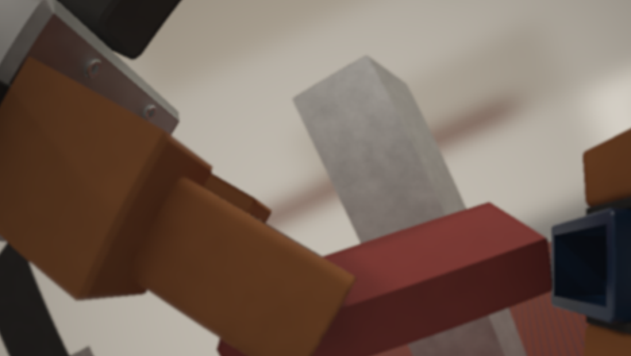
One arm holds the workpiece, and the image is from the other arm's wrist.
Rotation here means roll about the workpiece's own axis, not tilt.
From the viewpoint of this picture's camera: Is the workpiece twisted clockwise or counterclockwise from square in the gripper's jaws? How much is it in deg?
24° clockwise

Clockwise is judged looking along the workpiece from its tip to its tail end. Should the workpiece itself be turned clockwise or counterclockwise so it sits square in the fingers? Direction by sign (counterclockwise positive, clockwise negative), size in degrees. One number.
-24
